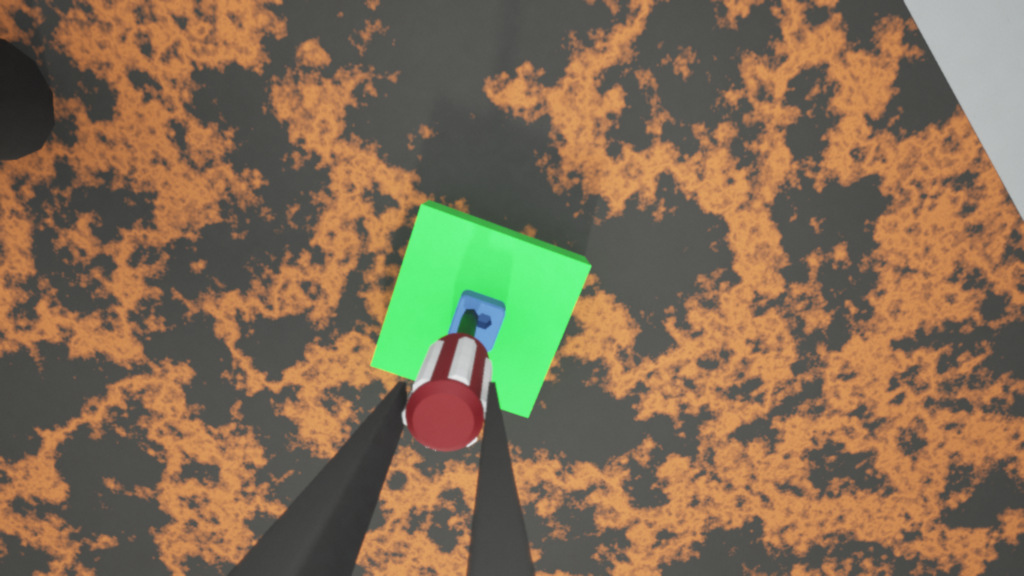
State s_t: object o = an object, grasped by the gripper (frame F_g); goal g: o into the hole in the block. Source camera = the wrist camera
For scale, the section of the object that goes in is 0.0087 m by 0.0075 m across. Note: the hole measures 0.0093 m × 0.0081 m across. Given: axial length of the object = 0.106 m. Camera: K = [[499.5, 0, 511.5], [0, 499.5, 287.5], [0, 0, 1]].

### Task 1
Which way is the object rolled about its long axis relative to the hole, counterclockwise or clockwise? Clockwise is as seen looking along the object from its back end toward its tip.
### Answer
Counterclockwise
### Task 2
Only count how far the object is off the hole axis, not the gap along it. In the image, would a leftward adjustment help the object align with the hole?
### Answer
No
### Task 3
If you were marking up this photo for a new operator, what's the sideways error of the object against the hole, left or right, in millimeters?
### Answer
Left, 7 mm
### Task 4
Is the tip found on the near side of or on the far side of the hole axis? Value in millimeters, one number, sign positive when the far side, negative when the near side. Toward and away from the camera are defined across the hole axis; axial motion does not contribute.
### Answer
-2
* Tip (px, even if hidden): (470, 315)
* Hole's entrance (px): (483, 321)
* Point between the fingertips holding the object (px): (448, 397)
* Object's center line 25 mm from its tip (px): (466, 332)
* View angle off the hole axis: 19°
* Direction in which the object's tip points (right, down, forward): [0.00, -0.26, 0.97]
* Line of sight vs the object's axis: 19°
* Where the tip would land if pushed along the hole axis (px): (470, 314)
